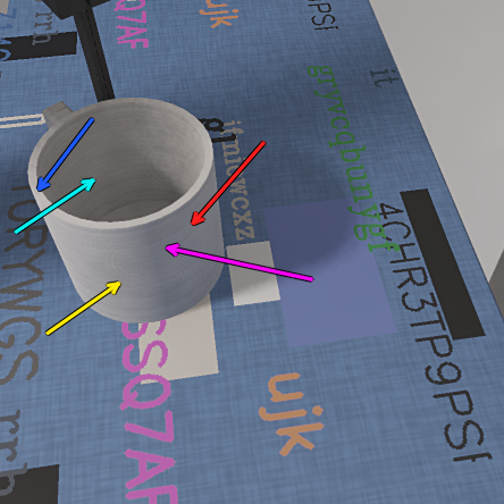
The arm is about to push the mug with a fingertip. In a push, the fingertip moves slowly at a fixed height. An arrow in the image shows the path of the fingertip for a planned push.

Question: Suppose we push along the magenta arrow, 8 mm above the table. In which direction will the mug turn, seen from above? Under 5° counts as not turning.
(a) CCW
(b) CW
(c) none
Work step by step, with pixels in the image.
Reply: The push goes from (311, 279) to (167, 248).
In the image, it goes mostly left.
The center of mass is at (132, 214). Projected to the push's height, it's at (139, 242).
The push's line passes through the center of mass.
Pushing left, through the center of mass, slides it with almost no turn.
Answer: c
